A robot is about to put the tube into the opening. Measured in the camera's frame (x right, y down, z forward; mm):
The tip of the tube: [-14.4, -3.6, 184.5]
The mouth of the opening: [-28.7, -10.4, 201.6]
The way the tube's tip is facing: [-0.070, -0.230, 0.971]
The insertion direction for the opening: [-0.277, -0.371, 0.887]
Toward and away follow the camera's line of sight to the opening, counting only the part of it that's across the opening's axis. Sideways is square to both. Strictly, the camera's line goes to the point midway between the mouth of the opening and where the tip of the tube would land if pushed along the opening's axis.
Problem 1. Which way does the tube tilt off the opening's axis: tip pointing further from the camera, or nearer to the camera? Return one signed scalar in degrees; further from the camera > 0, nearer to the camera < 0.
13
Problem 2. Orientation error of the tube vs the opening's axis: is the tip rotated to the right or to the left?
right
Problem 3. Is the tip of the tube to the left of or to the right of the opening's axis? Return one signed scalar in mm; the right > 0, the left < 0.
8
